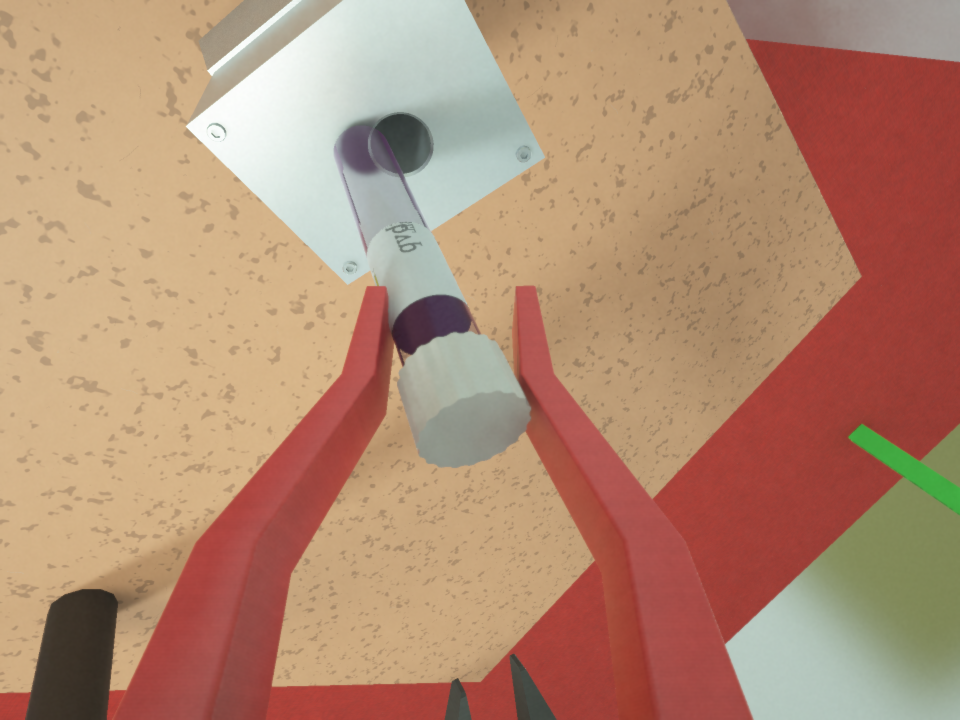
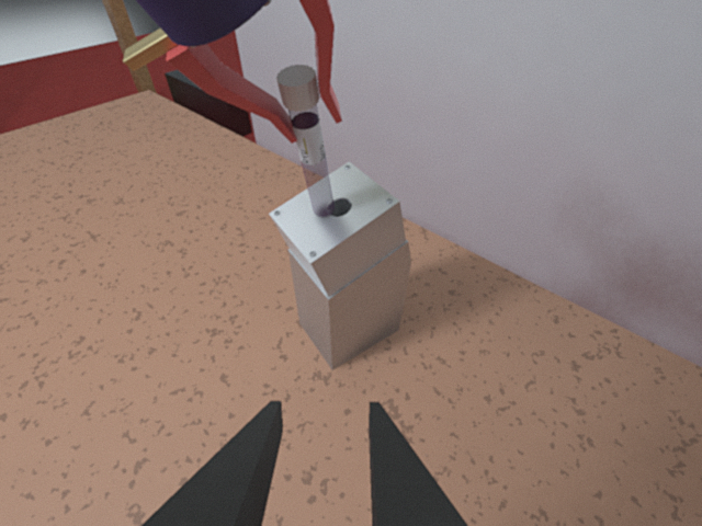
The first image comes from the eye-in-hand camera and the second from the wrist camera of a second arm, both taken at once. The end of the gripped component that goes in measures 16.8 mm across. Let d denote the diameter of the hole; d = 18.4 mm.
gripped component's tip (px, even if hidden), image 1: (361, 152)
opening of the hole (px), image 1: (401, 146)
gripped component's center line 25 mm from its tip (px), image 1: (378, 193)
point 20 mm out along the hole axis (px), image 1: (407, 174)
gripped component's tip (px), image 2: (323, 209)
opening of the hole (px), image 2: (339, 207)
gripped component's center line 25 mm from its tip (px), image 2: (319, 186)
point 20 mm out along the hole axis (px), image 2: (332, 188)
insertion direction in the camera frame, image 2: [0.22, 0.56, 0.80]
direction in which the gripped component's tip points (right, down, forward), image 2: [0.08, 0.54, 0.84]
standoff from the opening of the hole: 0.0013 m
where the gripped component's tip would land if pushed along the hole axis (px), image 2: (324, 210)
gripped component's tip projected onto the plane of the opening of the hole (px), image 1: (361, 150)
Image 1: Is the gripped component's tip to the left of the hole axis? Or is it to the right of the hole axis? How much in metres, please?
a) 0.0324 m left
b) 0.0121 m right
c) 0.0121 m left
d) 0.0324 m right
c
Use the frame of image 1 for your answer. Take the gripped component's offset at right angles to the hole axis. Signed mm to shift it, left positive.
-12.1 mm
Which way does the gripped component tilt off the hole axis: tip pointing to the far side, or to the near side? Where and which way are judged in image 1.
near side
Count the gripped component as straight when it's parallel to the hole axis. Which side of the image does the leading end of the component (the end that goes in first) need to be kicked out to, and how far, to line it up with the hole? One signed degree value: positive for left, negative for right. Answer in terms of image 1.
-8°
